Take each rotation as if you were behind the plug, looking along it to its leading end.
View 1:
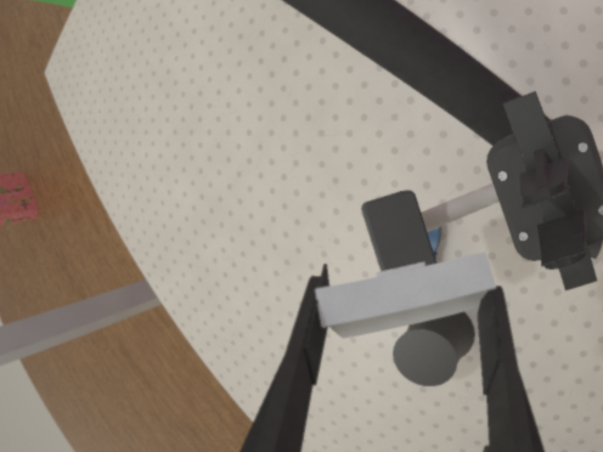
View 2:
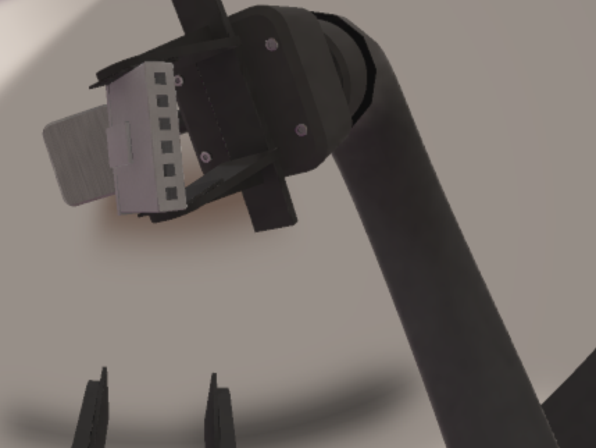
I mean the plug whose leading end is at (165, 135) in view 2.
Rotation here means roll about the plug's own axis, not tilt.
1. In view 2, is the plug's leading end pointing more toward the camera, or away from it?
toward
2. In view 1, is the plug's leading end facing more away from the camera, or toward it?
away
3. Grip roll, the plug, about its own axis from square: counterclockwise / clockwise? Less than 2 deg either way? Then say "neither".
counterclockwise
